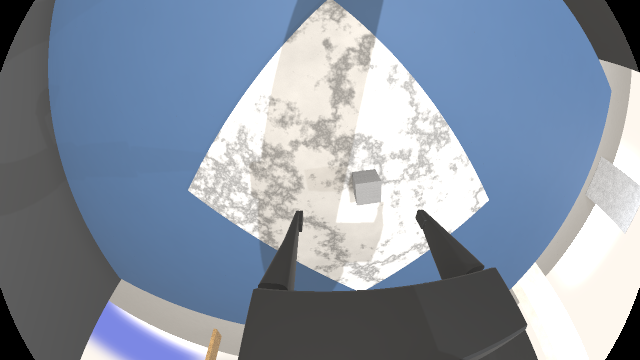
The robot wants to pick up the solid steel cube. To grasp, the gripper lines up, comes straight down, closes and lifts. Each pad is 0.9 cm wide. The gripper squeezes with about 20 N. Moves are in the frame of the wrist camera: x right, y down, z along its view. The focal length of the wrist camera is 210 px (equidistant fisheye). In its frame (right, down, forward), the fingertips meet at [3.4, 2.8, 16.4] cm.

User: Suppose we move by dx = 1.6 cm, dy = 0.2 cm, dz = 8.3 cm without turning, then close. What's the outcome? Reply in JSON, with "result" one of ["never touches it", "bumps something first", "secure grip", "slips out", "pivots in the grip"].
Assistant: {"result": "never touches it"}

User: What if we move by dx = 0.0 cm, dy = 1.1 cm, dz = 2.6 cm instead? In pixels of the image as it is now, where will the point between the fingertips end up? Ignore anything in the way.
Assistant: [356, 222]

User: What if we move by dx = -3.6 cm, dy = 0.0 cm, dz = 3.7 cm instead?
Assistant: [318, 209]
